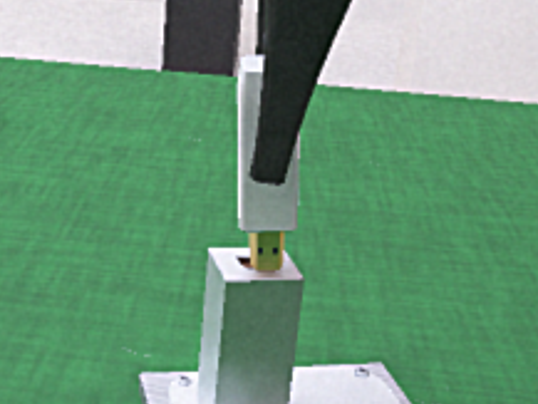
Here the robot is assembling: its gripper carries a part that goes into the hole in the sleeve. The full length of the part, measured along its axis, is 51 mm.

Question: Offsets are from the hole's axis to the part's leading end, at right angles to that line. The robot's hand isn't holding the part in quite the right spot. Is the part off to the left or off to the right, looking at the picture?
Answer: It's off to the right.

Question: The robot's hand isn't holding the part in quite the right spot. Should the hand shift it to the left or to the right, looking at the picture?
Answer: It should shift it to the left.

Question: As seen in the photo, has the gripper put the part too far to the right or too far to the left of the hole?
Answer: It has put it too far to the right.

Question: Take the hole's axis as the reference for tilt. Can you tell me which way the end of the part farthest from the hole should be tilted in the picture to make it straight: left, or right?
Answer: Right

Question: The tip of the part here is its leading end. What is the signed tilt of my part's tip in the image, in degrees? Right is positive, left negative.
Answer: 5°

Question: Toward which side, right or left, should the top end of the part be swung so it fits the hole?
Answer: right
